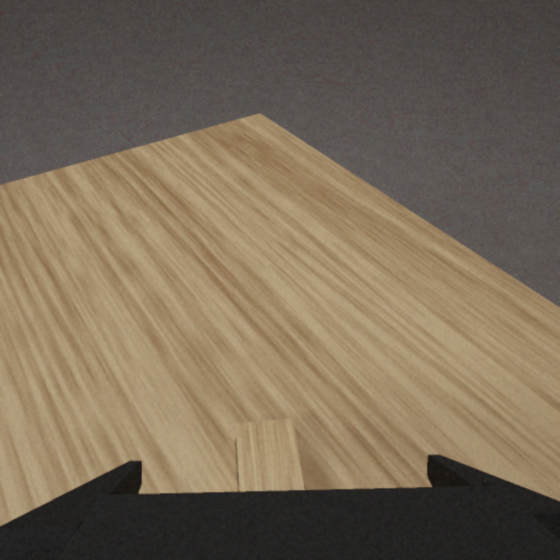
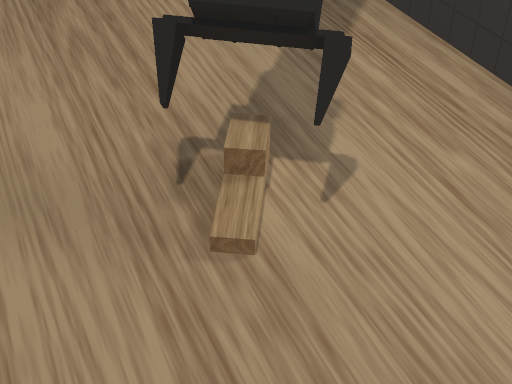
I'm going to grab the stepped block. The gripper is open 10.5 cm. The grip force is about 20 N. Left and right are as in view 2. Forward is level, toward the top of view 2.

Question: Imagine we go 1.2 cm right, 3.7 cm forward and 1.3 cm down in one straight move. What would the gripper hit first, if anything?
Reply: Nothing
